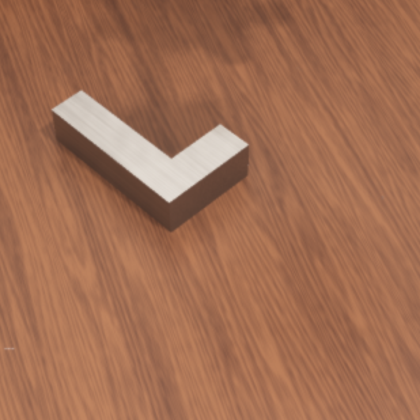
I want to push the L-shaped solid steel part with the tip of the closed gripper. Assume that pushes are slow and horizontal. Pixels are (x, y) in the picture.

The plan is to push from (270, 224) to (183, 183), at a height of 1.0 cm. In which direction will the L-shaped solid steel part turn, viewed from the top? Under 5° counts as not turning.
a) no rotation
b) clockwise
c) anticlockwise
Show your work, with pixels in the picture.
In the picture, it goes mostly left.
The center of mass is at (148, 161).
The push's line passes through the center of mass.
Pushing left, through the center of mass, slides it with almost no turn.
Answer: a
